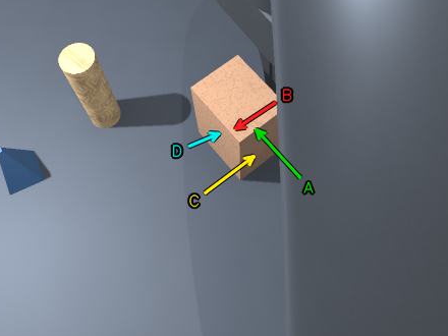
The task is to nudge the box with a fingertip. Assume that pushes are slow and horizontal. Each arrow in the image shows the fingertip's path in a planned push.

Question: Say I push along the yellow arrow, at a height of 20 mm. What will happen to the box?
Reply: It slides, and turns counterclockwise by about 30° (seen from above).
